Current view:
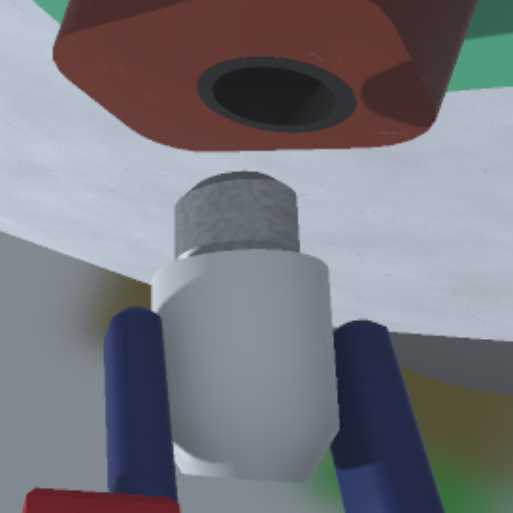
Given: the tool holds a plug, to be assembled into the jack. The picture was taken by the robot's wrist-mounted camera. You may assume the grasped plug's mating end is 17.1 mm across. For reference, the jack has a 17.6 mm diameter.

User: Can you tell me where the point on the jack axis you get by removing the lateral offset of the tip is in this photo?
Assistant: (239, 191)

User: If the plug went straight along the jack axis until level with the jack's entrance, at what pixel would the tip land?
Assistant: (264, 97)

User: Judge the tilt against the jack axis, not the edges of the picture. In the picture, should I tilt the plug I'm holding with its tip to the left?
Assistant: No

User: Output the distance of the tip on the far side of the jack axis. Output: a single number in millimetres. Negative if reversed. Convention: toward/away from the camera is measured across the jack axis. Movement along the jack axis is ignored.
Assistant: 0.1

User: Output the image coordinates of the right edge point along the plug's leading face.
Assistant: (275, 187)

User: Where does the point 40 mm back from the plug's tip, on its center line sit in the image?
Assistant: (241, 458)

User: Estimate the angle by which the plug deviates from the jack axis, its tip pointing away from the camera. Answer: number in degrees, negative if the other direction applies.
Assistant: 9

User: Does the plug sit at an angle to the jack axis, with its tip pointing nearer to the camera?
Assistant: no

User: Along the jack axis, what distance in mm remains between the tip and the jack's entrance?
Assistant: 14.9 mm

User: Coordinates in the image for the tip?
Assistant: (232, 190)
